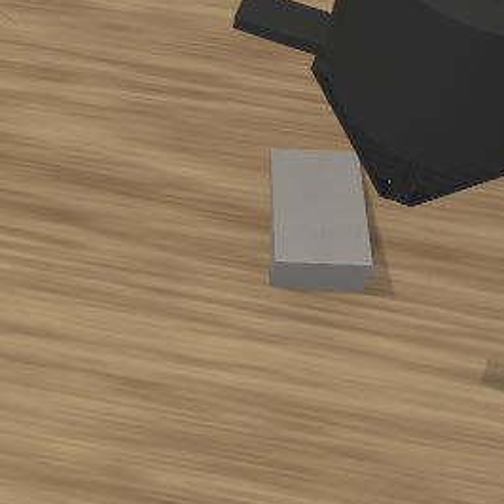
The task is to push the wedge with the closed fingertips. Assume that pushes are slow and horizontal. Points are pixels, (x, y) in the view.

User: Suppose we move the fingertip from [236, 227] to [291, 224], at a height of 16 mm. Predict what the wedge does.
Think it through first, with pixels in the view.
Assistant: In the view, it goes mostly right.
The center of mass is at [317, 228]. Projected to the push's height, it's at [319, 223].
The push's line passes through the center of mass.
Pushing right, through the center of mass, slides it with almost no turn.
Answer: It slides along with almost no turn.
